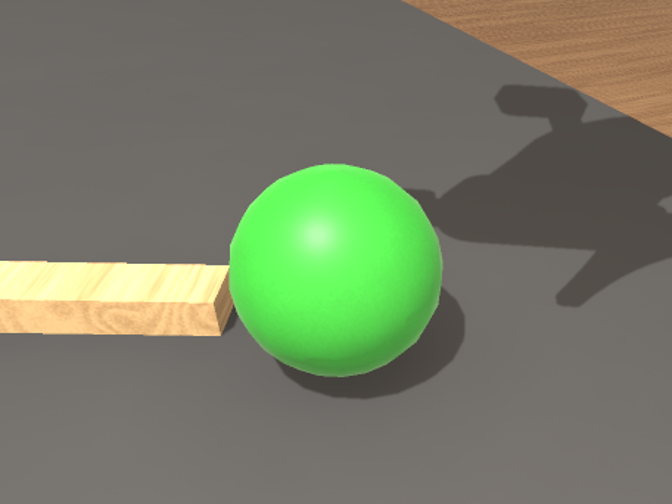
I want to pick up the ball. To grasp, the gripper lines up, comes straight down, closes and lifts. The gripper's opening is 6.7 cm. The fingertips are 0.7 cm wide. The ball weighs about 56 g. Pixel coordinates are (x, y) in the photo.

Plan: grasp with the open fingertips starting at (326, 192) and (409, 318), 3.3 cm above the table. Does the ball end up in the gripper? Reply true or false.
true
